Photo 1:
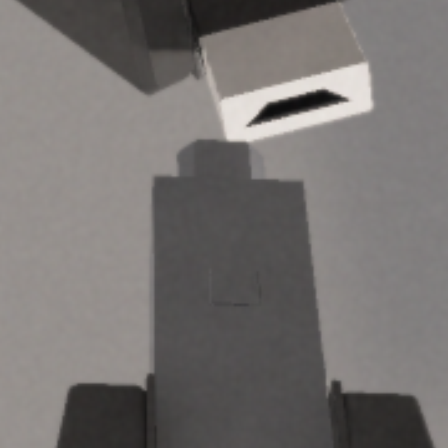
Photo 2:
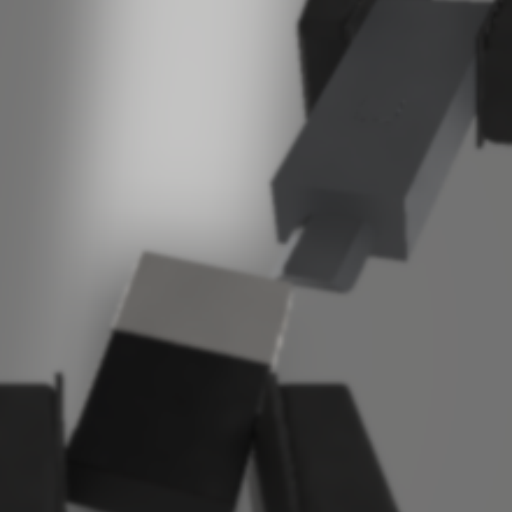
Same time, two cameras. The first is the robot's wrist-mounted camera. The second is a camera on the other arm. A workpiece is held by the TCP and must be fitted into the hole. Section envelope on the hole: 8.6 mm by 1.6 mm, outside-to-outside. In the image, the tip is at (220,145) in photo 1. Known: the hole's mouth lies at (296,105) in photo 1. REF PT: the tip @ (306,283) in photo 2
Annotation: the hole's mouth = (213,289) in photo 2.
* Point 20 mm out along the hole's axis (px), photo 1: (355,257)
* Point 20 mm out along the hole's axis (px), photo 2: (258,149)
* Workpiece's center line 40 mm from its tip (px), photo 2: (435,35)
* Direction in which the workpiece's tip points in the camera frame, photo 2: [-0.46, 0.67, -0.58]
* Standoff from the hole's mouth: 3.0 mm
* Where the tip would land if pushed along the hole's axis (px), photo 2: (300,306)
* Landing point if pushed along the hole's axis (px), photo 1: (214,124)
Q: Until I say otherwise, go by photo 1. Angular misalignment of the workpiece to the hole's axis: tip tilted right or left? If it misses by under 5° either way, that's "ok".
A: Right
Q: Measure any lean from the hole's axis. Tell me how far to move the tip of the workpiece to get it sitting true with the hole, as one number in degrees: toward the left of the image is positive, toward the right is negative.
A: 9°
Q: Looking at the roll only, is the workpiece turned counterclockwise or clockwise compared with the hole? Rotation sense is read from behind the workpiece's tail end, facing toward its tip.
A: Clockwise
